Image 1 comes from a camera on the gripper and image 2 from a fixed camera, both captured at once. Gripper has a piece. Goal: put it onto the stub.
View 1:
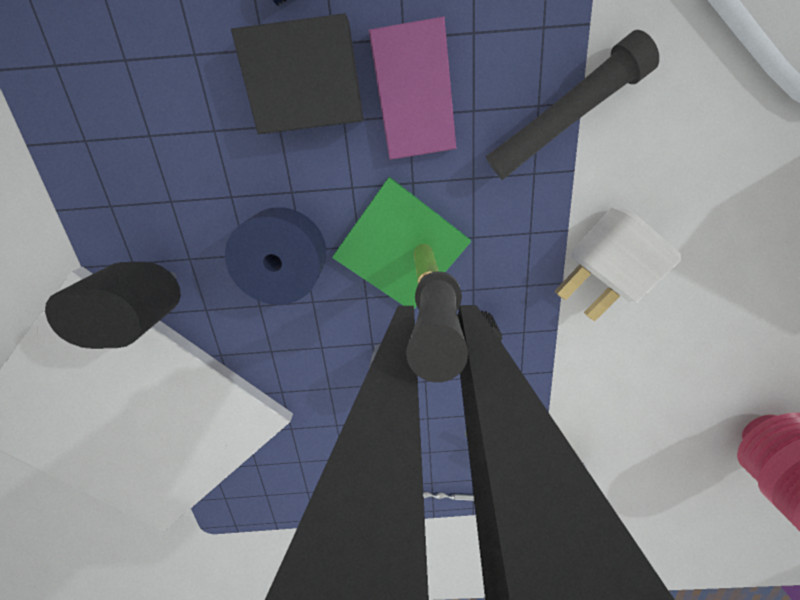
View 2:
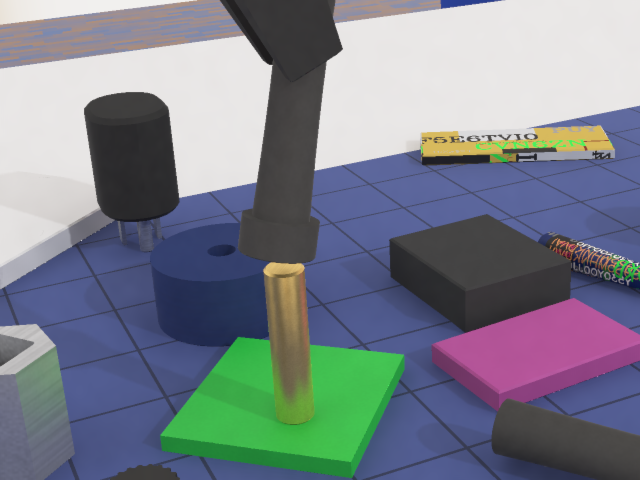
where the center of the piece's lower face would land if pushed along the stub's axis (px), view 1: (437, 288)
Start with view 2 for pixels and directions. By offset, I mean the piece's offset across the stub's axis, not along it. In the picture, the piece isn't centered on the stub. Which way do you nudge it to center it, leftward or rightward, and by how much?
Rightward, 1.4 mm
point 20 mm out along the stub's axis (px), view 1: (433, 303)
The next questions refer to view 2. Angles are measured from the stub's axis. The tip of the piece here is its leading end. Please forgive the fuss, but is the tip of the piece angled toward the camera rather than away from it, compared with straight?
Yes
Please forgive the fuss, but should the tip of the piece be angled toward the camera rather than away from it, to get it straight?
No
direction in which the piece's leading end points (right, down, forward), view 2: [-0.13, 0.97, 0.22]
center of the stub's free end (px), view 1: (429, 283)
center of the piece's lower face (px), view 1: (438, 293)
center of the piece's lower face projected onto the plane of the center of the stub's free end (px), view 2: (278, 273)
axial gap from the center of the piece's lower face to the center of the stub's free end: 0.0052 m
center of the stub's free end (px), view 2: (283, 266)
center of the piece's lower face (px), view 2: (276, 253)
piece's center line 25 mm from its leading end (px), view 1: (437, 306)
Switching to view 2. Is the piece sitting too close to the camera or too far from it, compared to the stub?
Too close
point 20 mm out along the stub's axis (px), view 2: (277, 186)
